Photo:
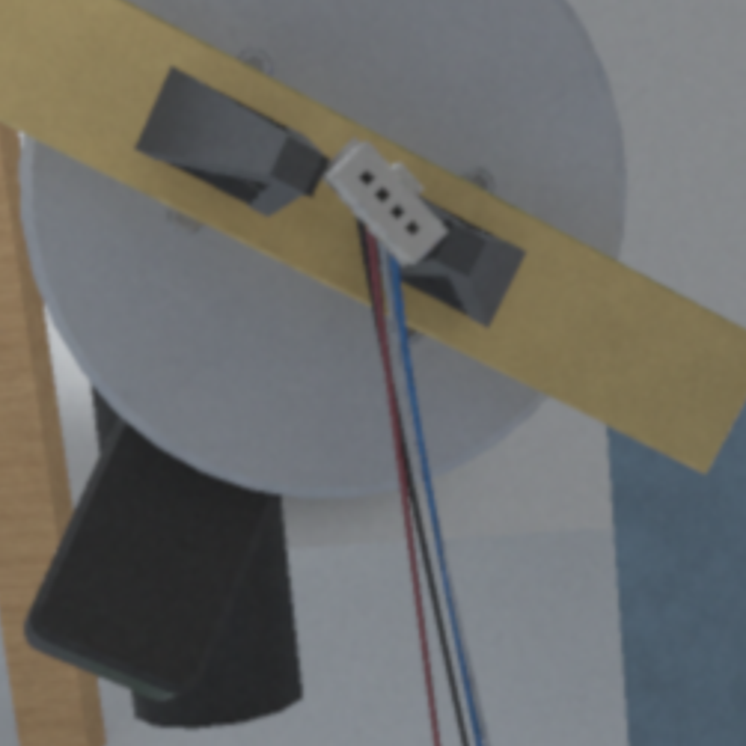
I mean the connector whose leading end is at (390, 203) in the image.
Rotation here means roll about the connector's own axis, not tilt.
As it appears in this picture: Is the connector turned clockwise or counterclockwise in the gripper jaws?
clockwise
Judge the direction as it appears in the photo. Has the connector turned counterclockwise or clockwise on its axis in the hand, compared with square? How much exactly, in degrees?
20 degrees clockwise
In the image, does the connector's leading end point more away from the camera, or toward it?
toward
